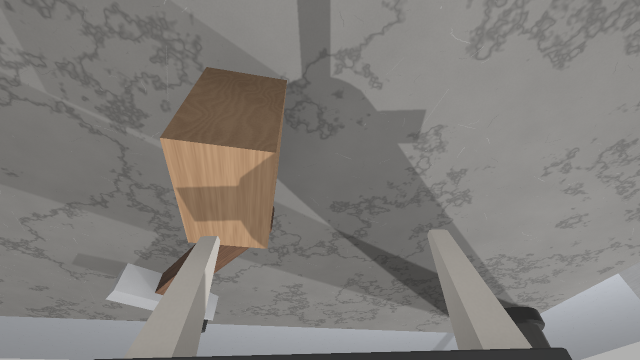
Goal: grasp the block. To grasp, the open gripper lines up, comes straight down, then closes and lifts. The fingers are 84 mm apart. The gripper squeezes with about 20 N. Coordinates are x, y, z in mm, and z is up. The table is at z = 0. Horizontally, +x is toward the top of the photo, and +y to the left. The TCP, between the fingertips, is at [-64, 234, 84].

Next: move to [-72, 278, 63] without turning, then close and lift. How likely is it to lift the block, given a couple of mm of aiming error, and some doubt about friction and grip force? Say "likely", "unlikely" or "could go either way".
could go either way

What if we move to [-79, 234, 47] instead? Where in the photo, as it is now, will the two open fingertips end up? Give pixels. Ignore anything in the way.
[243, 195] and [399, 190]

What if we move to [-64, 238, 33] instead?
[232, 157] and [391, 152]

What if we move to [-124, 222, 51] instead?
[273, 246] and [404, 243]

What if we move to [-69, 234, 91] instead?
[218, 261] and [429, 256]
